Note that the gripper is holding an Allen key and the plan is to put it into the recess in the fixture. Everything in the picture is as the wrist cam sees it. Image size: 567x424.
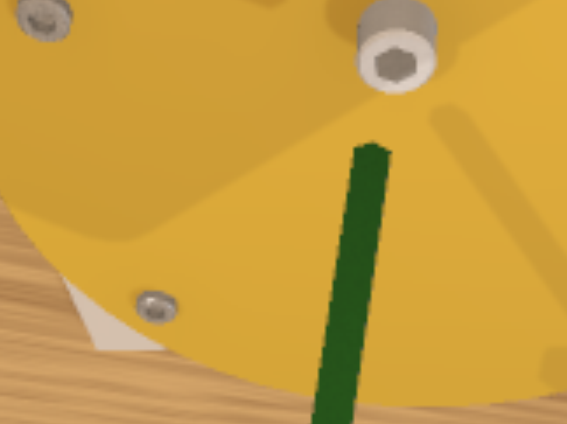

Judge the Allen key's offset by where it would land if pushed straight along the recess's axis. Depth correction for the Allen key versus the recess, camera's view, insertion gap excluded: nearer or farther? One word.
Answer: nearer

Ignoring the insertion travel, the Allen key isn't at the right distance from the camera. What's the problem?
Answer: It's too far from the camera.

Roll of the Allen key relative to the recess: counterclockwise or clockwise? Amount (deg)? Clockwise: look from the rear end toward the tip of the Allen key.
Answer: 8.3° clockwise

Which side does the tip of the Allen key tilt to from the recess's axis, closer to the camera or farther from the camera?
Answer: closer

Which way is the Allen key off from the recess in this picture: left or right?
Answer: left

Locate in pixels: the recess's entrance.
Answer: x=395, y=65

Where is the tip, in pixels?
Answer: x=372, y=154

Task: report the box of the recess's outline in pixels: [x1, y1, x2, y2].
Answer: [374, 47, 416, 82]

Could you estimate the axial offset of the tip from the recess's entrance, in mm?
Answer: 9.5

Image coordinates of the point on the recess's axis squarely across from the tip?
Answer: x=392, y=138

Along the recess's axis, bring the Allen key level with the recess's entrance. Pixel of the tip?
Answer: x=376, y=81
